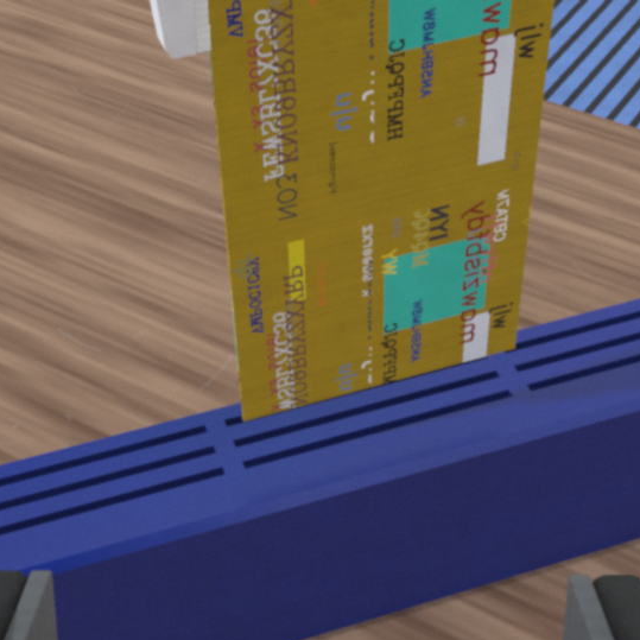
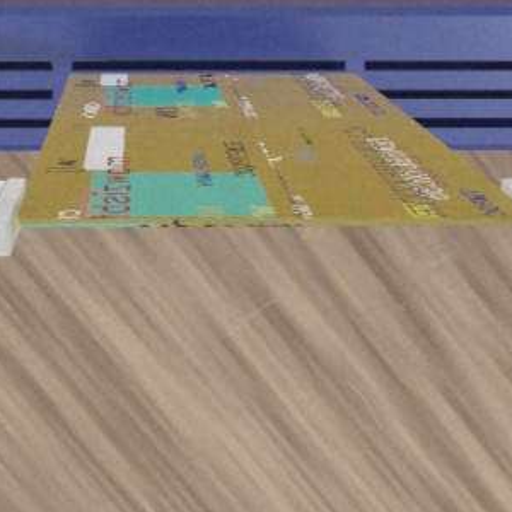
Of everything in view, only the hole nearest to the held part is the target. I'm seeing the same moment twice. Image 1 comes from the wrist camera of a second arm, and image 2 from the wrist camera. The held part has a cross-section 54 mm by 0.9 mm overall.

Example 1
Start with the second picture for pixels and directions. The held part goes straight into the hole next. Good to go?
Yes. It's lined up and straight, so guide it straight in.
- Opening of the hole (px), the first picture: (380, 428)
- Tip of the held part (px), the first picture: (381, 383)
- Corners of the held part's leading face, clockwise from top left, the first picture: (249, 416), (506, 348), (508, 351), (250, 420)
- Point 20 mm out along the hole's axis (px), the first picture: (382, 351)
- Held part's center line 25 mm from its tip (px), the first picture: (383, 278)
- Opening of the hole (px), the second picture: (208, 65)
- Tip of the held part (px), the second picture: (212, 76)
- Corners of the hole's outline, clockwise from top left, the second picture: (73, 61), (343, 60), (343, 70), (73, 70)
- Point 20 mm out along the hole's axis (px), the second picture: (215, 84)
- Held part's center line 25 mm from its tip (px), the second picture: (224, 103)
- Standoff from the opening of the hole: 12 mm
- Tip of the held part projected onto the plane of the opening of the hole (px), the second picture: (208, 65)
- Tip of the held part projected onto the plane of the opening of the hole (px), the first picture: (380, 428)
